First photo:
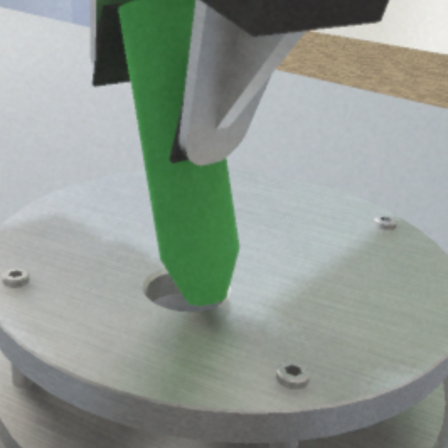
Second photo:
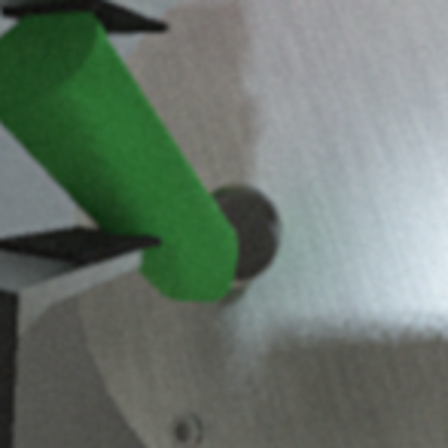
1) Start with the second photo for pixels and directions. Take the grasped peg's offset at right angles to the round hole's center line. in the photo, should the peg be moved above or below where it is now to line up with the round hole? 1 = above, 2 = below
1

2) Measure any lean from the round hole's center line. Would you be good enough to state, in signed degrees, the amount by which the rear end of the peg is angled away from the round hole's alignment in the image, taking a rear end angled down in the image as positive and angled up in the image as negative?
-19°

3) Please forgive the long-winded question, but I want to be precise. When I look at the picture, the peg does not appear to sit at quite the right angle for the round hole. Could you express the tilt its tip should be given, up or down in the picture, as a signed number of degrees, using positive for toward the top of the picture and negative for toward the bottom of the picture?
+19°
